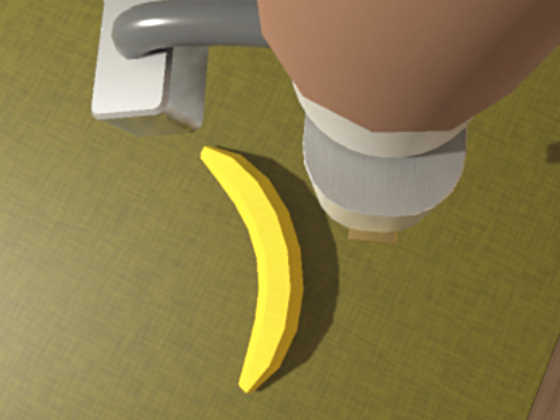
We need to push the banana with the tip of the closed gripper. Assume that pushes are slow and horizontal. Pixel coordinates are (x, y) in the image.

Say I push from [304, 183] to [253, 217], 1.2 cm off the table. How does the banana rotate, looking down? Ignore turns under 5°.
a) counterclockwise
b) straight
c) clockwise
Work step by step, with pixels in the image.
In the image, it goes mostly left.
The center of mass is at [265, 256].
The push's line passes above the center of mass.
Pushing left, above the center of mass, turns it counterclockwise.
Answer: a
